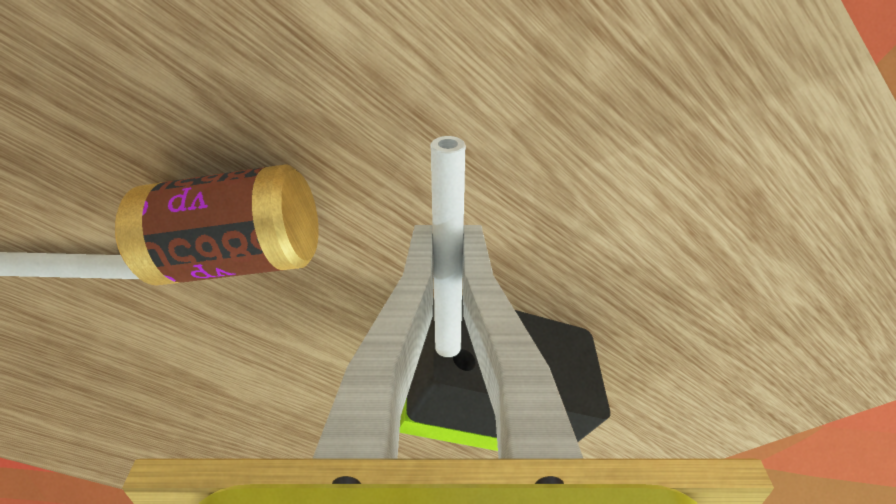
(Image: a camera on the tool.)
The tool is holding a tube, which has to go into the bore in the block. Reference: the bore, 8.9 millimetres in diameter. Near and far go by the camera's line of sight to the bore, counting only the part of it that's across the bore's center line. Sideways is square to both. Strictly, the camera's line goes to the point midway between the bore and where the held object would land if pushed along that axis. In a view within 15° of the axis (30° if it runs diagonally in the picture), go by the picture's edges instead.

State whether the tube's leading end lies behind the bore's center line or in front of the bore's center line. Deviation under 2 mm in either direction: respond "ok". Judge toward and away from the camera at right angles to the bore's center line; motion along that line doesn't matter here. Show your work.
Tip at [447, 347], bore at [464, 359]
Gap along the axis ≈ 7.9 mm
Pushed straight in, it lands at [439, 359]
Its miss has a component of 14.6 px toward the viewer
Scale that way ≈ 2.21 px/mm
Offset = 14.6 / 2.21 = 6.6 mm
So: in front
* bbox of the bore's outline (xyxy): [452, 349, 475, 370]
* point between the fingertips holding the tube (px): [447, 247]
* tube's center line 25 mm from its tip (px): [447, 294]
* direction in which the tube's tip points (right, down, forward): [0.00, 0.77, 0.64]
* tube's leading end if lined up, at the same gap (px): [473, 347]
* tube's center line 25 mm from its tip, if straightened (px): [478, 303]
